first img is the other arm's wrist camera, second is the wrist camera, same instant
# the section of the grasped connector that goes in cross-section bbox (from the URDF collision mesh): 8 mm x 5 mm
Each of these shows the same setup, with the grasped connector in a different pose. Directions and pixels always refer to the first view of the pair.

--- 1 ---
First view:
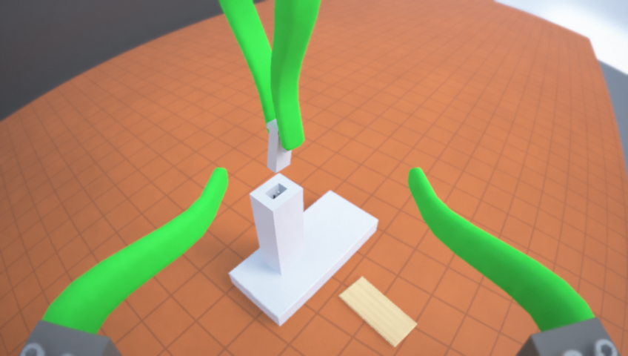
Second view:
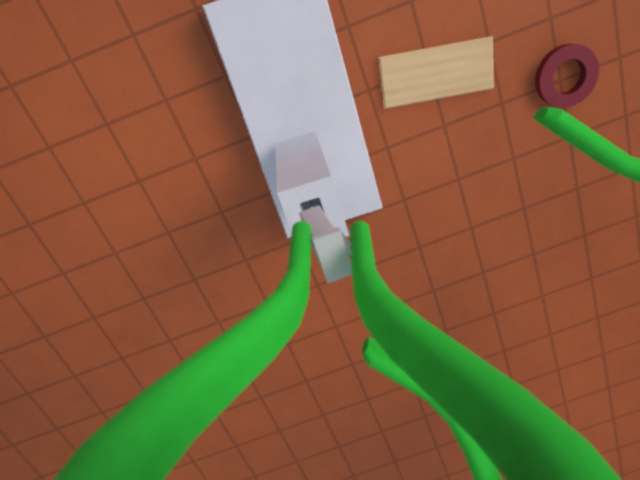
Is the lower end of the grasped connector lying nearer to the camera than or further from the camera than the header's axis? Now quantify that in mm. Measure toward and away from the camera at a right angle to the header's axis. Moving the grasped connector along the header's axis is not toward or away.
2 mm further

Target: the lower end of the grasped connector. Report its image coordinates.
(278, 165)

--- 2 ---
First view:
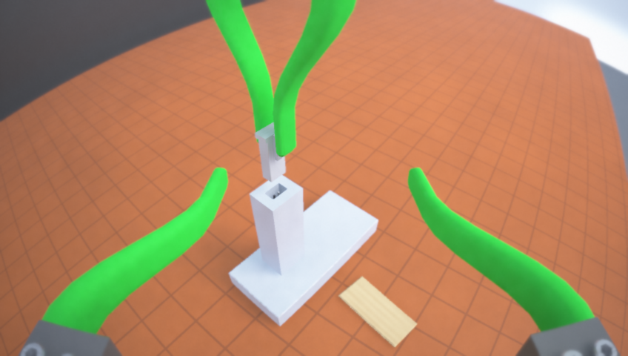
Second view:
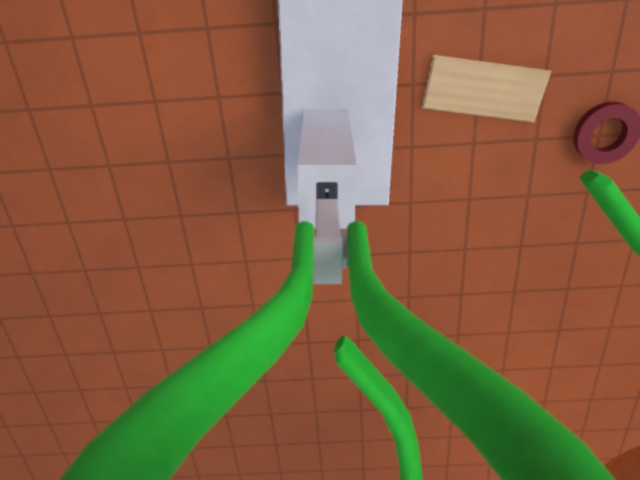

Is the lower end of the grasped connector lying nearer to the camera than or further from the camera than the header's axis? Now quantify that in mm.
0 mm

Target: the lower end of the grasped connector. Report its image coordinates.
(274, 174)
